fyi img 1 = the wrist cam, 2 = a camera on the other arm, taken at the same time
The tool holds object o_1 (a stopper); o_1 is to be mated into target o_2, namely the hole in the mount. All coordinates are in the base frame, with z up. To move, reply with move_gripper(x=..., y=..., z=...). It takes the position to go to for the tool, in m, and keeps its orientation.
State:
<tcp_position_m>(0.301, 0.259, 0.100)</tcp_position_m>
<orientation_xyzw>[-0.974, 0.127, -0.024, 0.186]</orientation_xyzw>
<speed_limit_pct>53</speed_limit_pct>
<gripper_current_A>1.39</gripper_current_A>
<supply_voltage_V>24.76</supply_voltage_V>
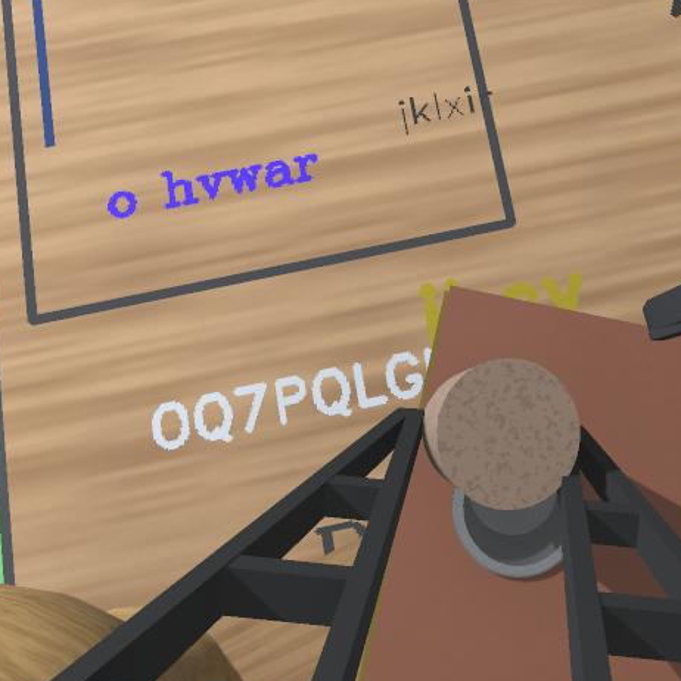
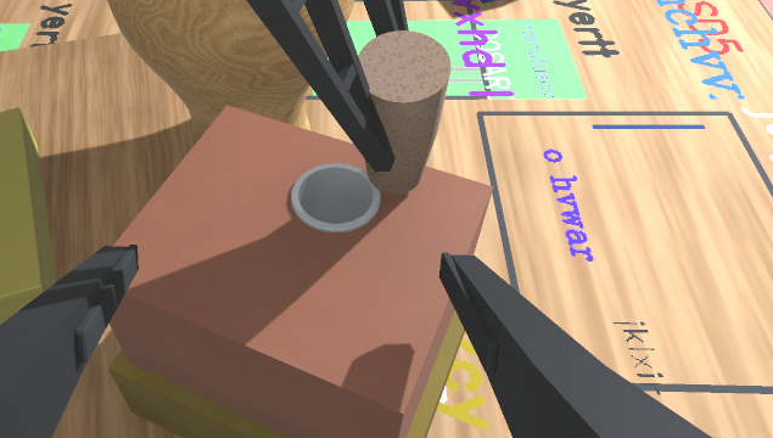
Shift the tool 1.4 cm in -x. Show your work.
Now at (0.301, 0.259, 0.100)
Move by (-0.014, 0.000, 0.000)
x: 0.301 - 0.014 = 0.287
y: 0.259 + 0.000 = 0.259
z: 0.100 + 0.000 = 0.100
Answer: move_gripper(x=0.287, y=0.259, z=0.100)
